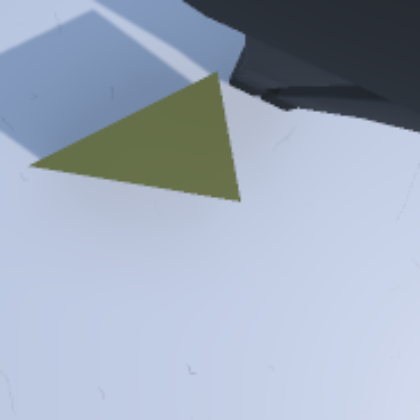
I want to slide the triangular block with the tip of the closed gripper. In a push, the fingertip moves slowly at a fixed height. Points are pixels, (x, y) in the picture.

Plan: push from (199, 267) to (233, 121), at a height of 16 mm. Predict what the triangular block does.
It slides, and turns counterclockwise by about 60° (seen from above).

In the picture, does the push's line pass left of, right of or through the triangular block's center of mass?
Right of it

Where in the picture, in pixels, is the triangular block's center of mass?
(158, 147)
